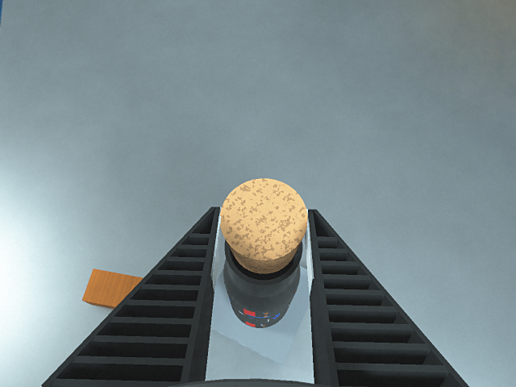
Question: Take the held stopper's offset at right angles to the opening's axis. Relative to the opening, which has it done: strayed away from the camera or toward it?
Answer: toward
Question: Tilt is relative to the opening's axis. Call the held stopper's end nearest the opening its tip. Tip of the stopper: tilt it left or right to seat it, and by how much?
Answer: Left by 2°
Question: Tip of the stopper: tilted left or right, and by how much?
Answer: Right by 2°
